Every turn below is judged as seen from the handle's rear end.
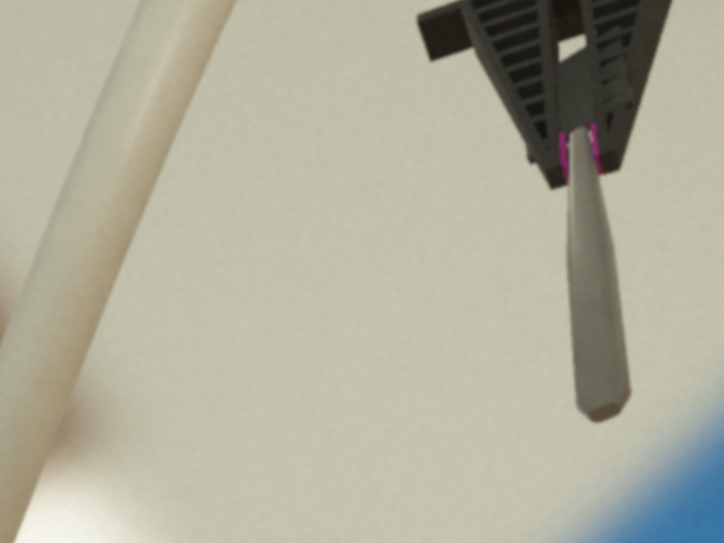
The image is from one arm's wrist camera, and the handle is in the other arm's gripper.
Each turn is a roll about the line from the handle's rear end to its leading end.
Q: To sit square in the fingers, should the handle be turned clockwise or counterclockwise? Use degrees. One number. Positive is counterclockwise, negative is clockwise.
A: 15
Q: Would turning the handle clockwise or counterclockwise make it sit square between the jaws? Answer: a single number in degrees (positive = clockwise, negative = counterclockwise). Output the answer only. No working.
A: -15
